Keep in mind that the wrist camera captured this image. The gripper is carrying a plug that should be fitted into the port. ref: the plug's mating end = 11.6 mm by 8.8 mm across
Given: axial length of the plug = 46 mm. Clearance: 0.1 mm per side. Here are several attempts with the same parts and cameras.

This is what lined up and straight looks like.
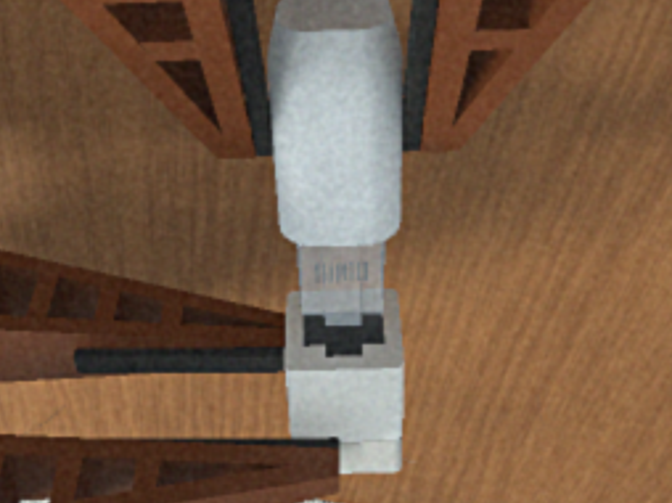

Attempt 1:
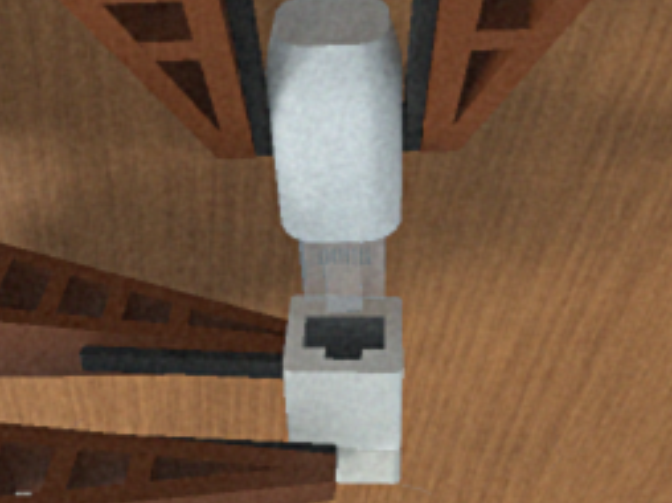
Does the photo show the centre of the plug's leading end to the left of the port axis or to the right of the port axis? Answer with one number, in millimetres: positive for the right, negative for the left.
0.2
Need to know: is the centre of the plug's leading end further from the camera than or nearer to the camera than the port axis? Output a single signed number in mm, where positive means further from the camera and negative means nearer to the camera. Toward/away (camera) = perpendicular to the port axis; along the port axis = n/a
3.7
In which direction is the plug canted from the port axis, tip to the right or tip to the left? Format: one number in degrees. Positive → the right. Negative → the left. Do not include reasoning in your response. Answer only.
1
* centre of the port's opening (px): [344, 332]
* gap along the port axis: 6.1 mm

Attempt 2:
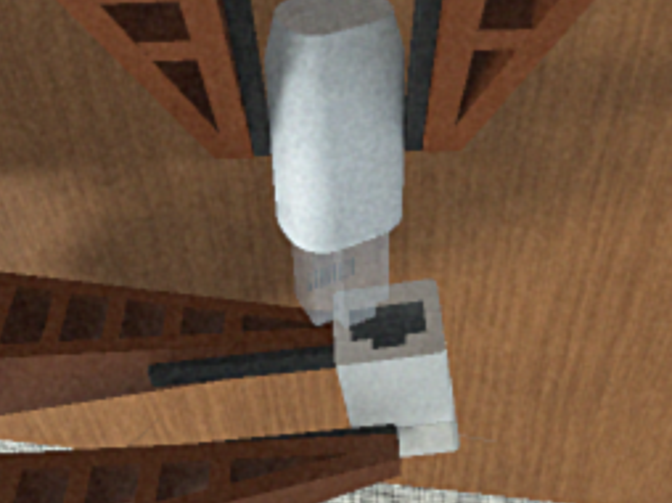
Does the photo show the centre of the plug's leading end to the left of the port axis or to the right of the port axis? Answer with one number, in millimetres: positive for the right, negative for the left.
-5.9
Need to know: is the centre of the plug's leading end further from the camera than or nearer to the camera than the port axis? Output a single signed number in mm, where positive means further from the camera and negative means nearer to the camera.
-6.7
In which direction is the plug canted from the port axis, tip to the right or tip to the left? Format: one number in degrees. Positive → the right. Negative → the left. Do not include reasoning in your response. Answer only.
-8
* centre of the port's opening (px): [387, 320]
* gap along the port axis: 12.9 mm

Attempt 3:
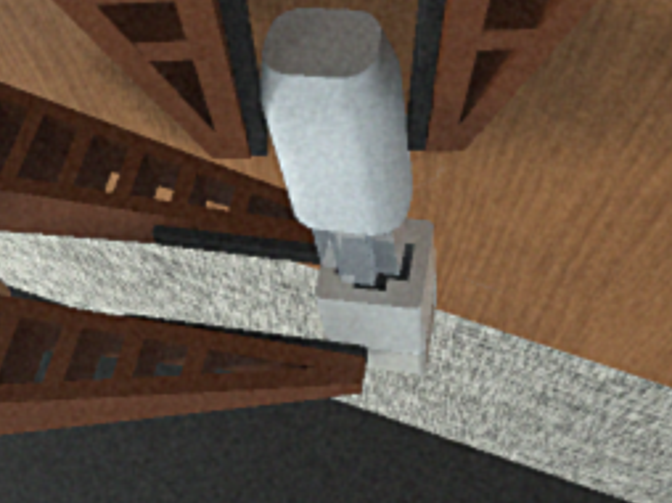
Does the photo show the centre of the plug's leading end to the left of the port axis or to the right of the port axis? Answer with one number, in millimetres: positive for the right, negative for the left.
-1.4
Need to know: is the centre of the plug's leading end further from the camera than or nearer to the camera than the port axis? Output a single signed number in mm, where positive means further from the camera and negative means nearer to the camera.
-4.3
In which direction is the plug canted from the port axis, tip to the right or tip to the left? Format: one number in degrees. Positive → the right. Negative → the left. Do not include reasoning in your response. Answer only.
1
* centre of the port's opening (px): [374, 258]
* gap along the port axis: 9.3 mm

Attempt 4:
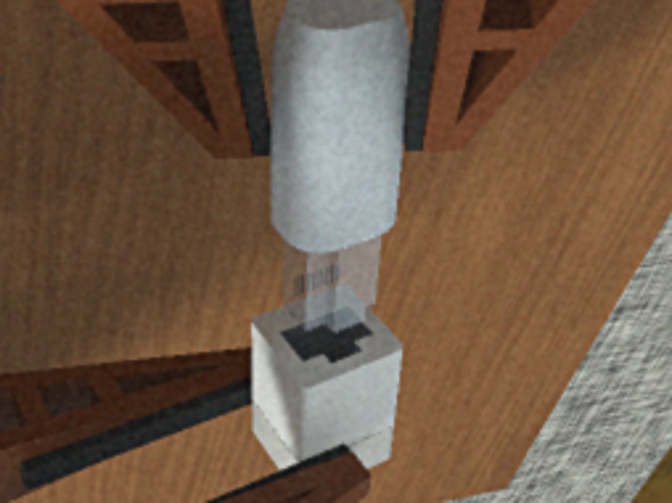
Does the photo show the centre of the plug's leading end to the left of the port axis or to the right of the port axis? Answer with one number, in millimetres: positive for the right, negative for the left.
0.1
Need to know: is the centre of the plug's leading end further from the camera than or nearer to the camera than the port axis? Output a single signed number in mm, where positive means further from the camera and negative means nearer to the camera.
0.0
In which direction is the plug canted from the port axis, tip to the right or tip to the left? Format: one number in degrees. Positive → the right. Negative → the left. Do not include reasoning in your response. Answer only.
0
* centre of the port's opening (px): [326, 333]
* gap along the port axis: 5.6 mm

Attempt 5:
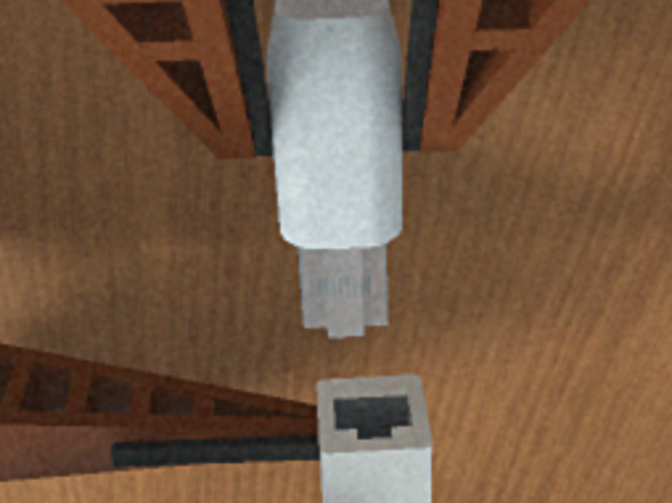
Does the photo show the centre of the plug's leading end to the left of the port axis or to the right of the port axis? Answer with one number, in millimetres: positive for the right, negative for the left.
-3.6
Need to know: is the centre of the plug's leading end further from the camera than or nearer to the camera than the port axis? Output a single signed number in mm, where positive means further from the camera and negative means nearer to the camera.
-3.6
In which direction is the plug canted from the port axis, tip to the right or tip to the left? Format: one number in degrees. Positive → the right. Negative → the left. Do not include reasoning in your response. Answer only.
0
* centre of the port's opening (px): [372, 412]
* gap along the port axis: 22.6 mm

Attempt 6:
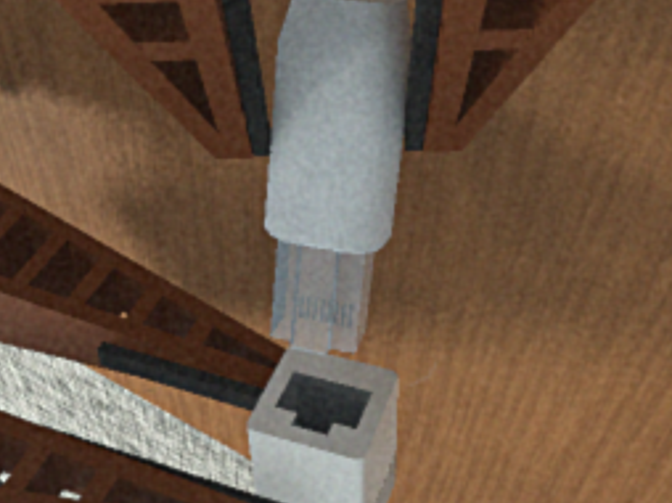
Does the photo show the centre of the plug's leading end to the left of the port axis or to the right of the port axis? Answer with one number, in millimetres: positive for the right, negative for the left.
-0.3
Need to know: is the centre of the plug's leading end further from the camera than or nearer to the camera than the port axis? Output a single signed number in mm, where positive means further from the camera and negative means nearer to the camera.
3.5
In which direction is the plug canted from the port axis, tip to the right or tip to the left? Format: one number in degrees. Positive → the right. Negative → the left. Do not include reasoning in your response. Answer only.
-8
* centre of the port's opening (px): [323, 399]
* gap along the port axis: 9.0 mm

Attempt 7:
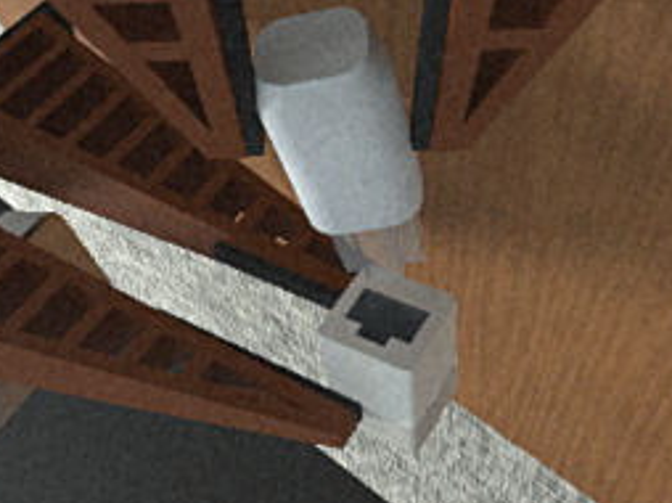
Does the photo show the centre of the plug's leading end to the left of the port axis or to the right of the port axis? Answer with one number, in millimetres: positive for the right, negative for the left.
0.7
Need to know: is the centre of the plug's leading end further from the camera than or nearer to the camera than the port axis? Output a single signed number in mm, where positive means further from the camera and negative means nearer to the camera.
1.3
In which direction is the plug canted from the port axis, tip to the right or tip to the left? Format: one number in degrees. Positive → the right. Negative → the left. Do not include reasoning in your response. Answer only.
8
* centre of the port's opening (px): [387, 315]
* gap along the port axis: 14.3 mm
